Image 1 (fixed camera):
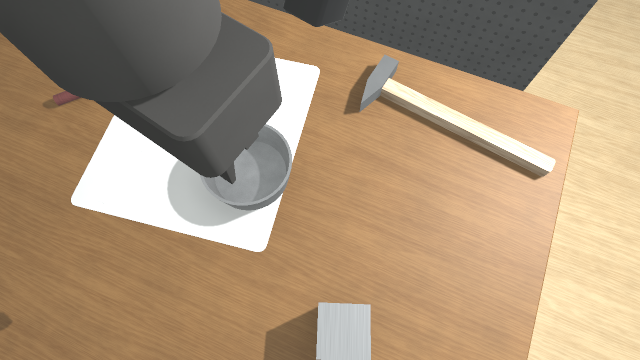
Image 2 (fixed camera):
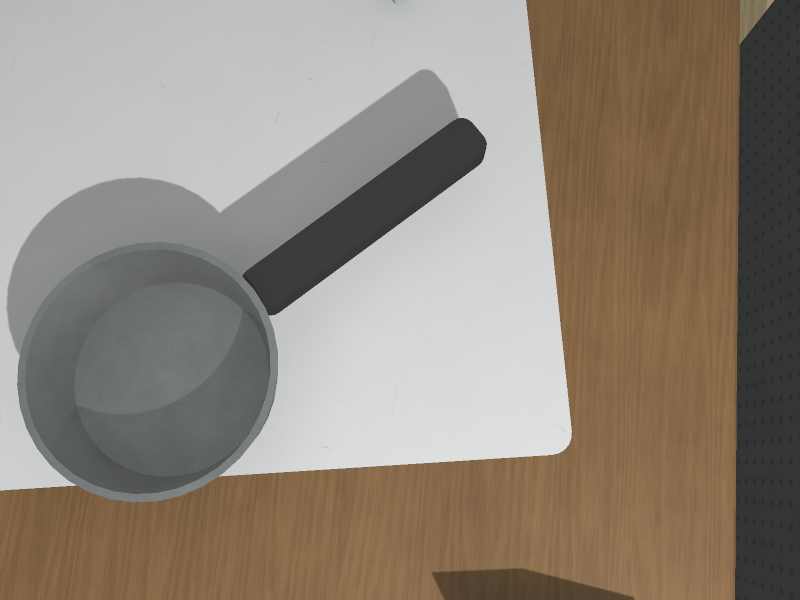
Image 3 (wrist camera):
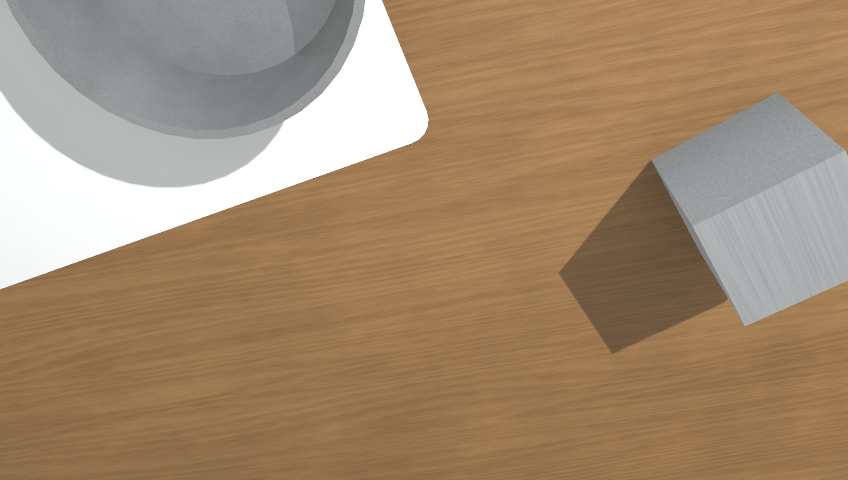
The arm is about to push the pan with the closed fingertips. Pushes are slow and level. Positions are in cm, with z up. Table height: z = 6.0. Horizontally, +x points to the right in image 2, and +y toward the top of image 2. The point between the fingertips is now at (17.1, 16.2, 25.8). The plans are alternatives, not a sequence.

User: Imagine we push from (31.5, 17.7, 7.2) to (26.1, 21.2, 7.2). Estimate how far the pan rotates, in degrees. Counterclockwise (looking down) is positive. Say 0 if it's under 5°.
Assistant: 0

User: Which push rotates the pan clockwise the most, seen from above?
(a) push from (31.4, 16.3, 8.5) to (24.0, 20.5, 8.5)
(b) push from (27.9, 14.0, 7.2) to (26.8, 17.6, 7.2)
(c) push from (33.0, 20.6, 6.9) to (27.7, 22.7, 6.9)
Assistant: (a)

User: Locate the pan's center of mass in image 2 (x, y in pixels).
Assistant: (186, 358)

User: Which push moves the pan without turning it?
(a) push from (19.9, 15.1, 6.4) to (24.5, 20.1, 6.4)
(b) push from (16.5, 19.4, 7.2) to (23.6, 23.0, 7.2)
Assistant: (a)
